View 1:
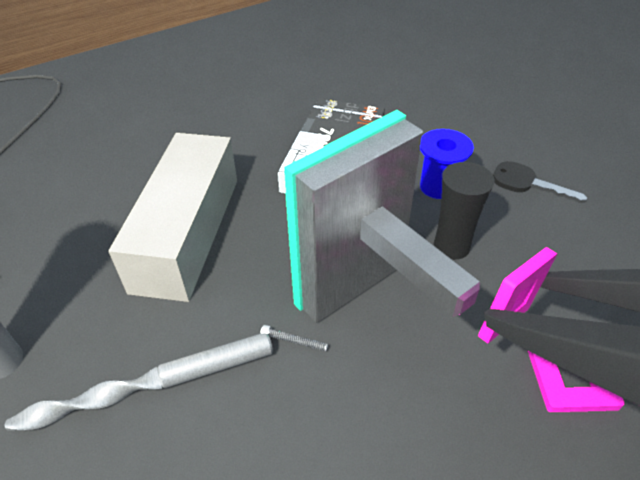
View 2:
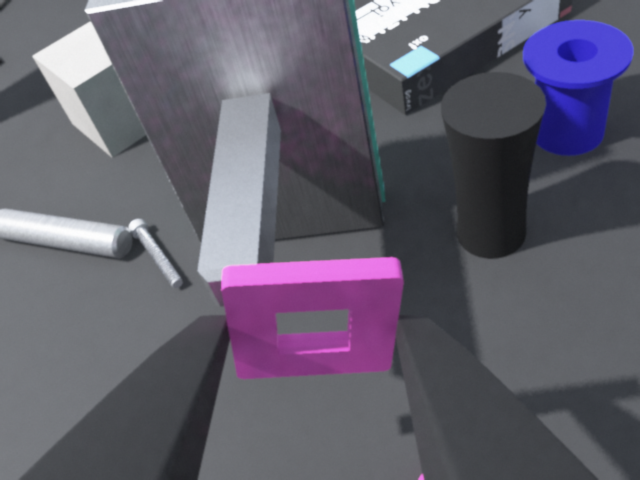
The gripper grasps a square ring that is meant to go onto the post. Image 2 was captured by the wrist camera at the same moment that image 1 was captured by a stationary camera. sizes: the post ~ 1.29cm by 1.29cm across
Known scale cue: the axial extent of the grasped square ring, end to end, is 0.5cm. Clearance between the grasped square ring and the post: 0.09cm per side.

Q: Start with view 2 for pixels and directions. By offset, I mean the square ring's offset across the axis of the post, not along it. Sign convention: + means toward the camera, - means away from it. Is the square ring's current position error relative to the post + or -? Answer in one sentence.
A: The error is +.

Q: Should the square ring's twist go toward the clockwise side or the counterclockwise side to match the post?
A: counterclockwise

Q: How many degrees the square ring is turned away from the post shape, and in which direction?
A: 10° clockwise

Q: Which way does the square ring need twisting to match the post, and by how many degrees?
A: Counterclockwise, 10°

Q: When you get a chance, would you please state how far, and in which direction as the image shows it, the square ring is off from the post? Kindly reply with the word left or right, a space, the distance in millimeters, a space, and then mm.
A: right 16.3 mm

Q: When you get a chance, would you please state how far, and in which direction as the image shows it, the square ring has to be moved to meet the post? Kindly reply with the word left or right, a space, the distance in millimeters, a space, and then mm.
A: left 16.3 mm

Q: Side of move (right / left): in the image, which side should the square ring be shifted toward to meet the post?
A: Left

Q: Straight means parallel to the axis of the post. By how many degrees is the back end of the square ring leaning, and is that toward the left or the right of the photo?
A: 4°, toward the right.
